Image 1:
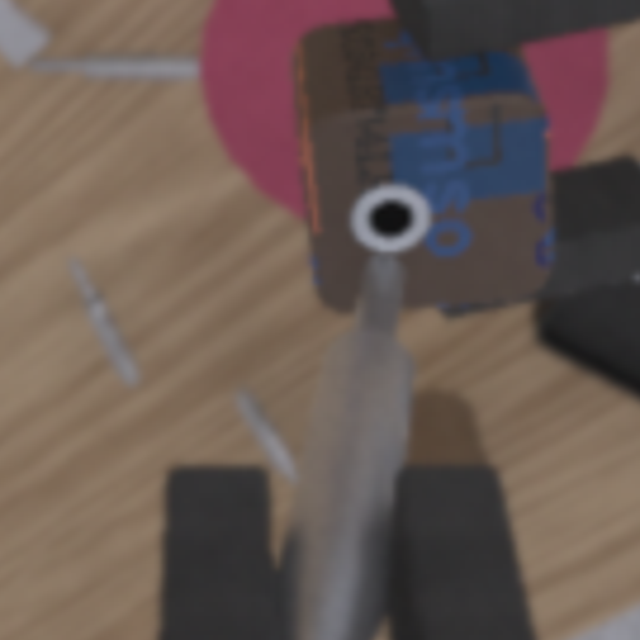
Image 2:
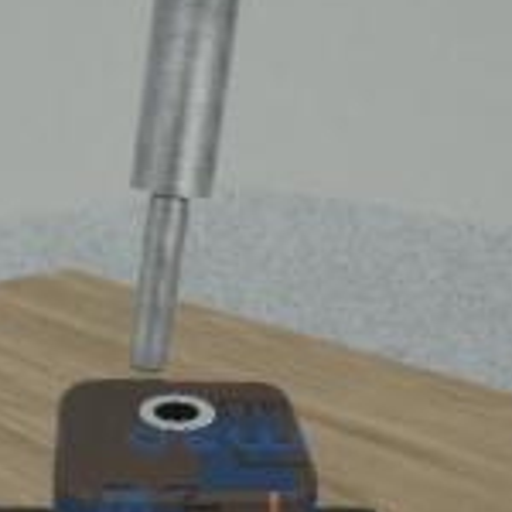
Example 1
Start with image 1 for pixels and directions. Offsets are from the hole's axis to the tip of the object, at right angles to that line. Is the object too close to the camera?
No.

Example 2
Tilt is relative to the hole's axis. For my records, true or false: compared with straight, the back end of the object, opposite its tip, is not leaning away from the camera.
True

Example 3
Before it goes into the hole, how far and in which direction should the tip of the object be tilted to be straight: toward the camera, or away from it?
7.7° toward the camera

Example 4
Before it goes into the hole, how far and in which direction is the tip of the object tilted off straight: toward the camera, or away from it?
7.7° away from the camera

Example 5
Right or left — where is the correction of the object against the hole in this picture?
Right

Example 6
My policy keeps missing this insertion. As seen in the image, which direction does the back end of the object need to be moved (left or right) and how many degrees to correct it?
Right, 8.8 degrees
